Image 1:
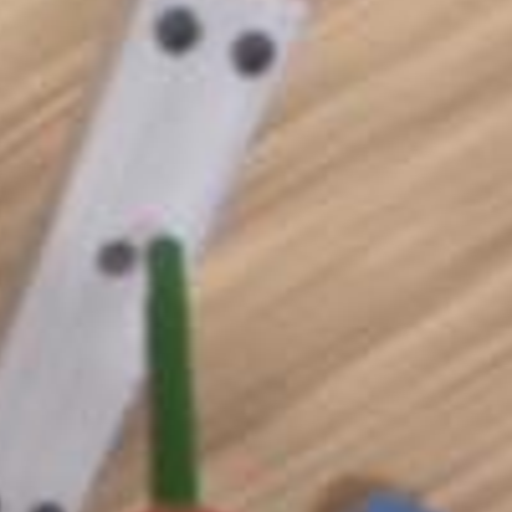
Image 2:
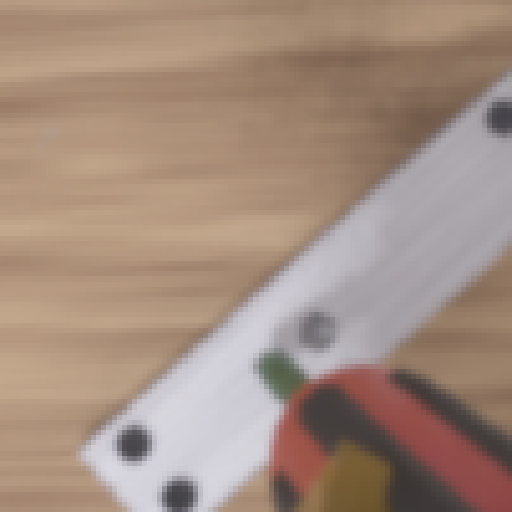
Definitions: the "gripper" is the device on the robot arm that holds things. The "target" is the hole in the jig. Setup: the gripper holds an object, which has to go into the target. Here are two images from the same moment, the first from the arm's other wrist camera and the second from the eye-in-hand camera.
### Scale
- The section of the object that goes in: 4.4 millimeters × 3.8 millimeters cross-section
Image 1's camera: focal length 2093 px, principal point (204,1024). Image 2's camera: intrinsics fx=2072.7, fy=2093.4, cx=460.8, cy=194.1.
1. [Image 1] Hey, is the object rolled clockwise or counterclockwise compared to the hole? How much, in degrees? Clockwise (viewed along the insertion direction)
Unclear from this view: probably between 4 degrees clockwise and 27 degrees counterclockwise. I'd look again from closer, or from another side.
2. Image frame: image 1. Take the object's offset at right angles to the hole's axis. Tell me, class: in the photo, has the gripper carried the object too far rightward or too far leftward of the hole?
It has carried it too far rightward.
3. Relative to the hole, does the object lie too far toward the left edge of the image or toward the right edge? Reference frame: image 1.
It lies too far toward the right edge.
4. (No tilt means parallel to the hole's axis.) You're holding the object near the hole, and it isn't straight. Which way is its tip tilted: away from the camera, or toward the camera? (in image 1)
away
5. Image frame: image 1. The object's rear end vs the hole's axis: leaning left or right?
left
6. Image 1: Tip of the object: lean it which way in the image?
Left
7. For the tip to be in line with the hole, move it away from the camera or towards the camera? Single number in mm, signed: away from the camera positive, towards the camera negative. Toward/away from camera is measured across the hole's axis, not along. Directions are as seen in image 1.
+5.1
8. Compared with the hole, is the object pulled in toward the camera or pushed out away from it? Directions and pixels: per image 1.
Pulled in
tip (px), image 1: (164,251)
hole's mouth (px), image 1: (117,260)
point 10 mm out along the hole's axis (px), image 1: (137,320)
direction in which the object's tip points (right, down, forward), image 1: [-0.03, -0.75, 0.66]
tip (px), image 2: (272,366)
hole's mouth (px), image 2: (317,331)
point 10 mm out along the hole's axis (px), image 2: (321,326)
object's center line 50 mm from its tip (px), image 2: (352,448)
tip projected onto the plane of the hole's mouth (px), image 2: (270,369)
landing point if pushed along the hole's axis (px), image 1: (145,201)
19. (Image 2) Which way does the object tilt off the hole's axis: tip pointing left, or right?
left
